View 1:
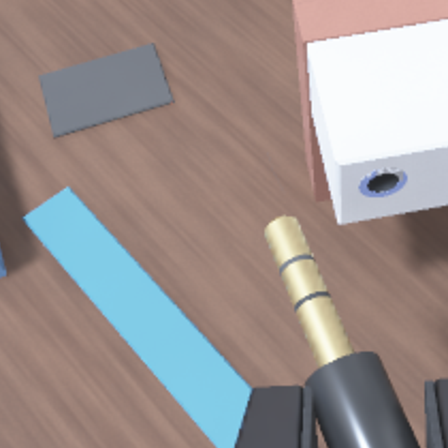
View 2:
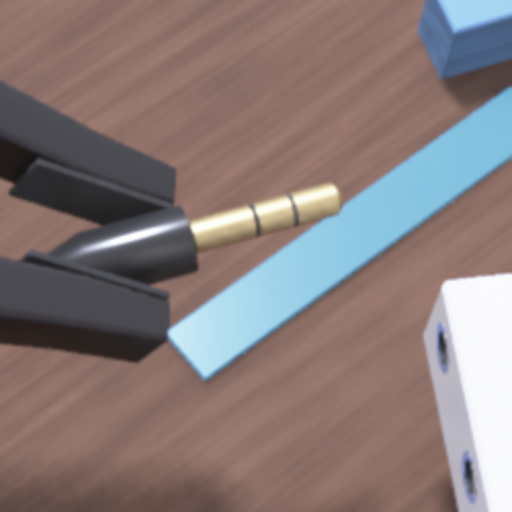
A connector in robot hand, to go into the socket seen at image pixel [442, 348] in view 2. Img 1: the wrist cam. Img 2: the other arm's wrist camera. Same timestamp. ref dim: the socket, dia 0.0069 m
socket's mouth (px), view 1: (383, 182)
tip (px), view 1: (279, 223)
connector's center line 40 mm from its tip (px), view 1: (366, 430)
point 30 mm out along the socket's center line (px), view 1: (417, 309)
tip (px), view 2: (338, 197)
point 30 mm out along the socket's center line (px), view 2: (293, 364)
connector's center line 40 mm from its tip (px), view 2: (136, 253)
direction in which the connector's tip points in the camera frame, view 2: [0.96, -0.28, 0.11]
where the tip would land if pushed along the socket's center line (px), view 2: (440, 186)
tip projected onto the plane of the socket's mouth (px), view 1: (262, 136)
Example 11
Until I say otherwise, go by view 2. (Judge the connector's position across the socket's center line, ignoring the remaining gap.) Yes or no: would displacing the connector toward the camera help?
No
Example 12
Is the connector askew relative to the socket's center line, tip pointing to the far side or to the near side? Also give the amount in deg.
far side, 4°
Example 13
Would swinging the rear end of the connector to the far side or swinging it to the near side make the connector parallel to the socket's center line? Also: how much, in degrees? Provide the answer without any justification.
far side, 4°
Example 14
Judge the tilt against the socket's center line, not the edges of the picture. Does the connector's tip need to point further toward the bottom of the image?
Yes
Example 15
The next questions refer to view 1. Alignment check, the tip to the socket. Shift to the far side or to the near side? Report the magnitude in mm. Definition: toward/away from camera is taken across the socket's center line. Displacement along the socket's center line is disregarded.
far side, 24.8 mm
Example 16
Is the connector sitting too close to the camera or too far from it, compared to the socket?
Too close
